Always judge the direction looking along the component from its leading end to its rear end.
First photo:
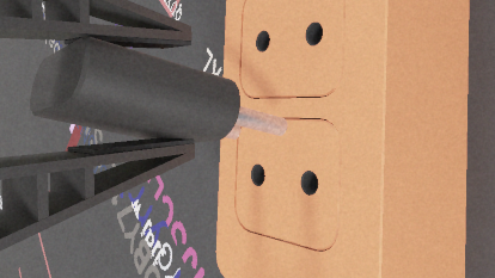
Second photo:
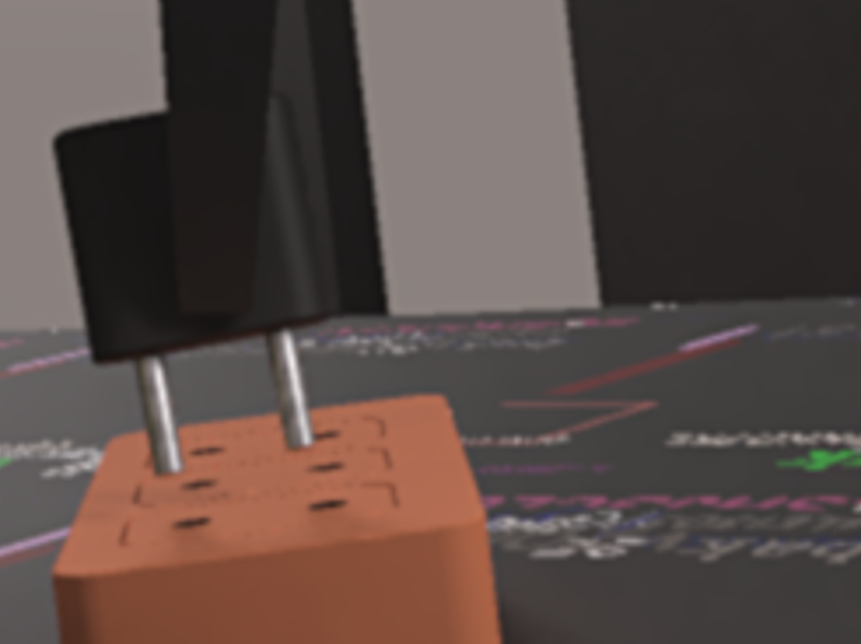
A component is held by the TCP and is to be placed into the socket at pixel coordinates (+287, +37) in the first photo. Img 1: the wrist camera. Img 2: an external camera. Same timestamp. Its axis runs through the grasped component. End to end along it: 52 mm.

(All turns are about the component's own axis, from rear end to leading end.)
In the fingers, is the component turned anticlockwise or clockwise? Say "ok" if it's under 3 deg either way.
clockwise

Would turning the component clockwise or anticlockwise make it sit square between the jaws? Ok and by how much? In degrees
anticlockwise, 6 deg
